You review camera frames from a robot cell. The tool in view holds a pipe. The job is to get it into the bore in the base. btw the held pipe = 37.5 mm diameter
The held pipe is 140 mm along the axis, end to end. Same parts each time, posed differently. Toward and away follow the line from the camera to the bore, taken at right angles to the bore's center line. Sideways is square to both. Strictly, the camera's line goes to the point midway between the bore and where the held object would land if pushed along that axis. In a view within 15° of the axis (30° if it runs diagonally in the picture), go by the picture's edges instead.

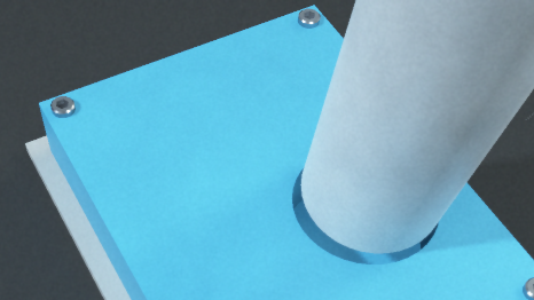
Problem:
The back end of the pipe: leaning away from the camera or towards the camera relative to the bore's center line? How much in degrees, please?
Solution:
6 deg towards
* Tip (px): (372, 189)

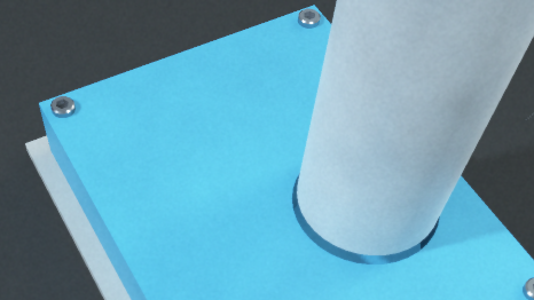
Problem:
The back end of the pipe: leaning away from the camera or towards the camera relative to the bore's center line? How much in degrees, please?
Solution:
0 deg
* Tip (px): (367, 196)

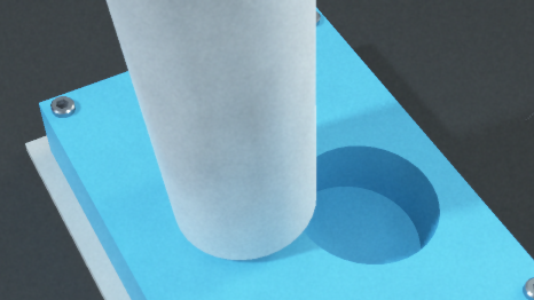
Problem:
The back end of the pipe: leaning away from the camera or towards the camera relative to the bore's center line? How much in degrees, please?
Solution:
4 deg towards
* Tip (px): (244, 198)

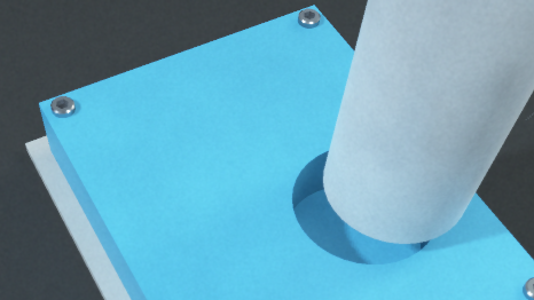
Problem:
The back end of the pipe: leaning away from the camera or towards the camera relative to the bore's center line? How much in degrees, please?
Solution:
0 deg
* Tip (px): (395, 184)

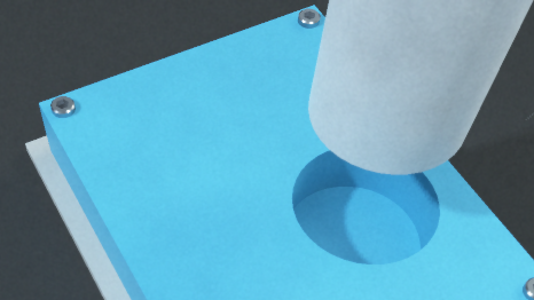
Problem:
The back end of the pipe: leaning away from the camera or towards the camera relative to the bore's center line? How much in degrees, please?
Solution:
0 deg
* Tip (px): (387, 112)

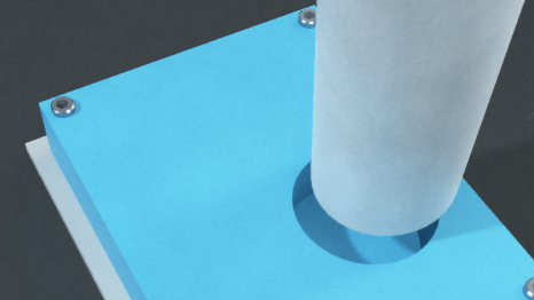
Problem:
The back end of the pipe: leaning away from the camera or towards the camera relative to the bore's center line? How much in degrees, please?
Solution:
6 deg towards
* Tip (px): (383, 174)

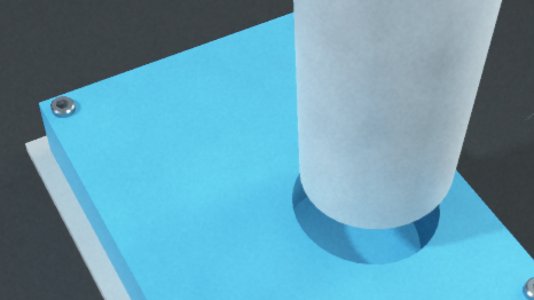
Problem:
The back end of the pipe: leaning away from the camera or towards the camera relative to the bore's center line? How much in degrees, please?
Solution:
5 deg towards
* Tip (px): (375, 166)
